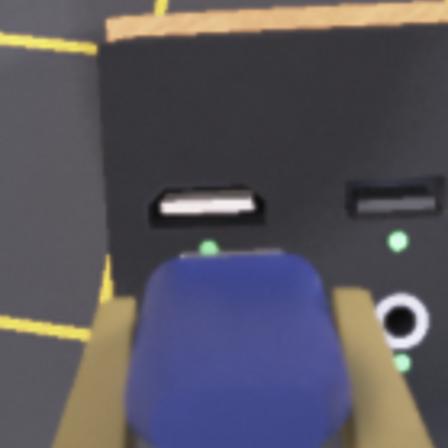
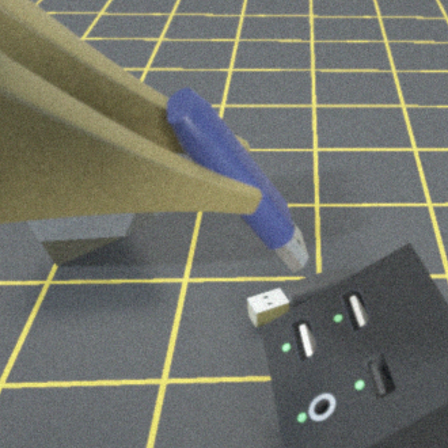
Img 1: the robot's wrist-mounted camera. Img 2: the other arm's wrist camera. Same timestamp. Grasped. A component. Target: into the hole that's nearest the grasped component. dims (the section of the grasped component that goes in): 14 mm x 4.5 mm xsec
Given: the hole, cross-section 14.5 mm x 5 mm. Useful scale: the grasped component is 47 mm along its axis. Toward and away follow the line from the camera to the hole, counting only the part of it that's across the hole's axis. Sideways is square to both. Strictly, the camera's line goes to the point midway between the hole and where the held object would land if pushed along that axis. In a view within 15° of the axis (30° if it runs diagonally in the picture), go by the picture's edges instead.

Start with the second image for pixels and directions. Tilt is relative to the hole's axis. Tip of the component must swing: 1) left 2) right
1
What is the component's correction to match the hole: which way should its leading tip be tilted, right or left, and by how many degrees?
Left, 2.0 degrees
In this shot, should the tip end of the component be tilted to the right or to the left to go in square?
It should be tilted to the left.
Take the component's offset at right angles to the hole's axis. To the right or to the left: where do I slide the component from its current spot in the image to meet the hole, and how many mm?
To the right, 3.1 mm
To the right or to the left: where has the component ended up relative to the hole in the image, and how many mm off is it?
To the left, 3.1 mm
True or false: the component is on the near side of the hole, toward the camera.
True
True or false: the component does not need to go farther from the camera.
False
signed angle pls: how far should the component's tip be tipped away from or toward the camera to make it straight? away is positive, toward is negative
-1.9°
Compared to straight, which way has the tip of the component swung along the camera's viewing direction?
Away from the camera
